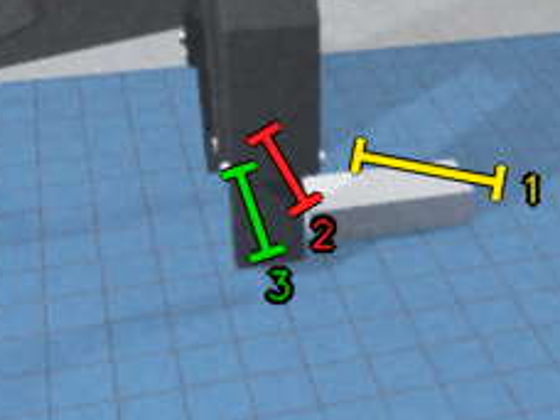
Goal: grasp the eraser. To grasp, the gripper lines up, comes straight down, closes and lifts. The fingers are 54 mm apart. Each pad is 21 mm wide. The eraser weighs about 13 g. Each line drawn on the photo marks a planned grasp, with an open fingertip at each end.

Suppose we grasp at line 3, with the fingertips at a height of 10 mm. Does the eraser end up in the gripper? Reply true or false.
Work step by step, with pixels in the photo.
Open fingertips: (238, 170) and (267, 253)
Way in: clear.
Between the pads: nothing. They close 7 mm to the side of it.
Answer: false
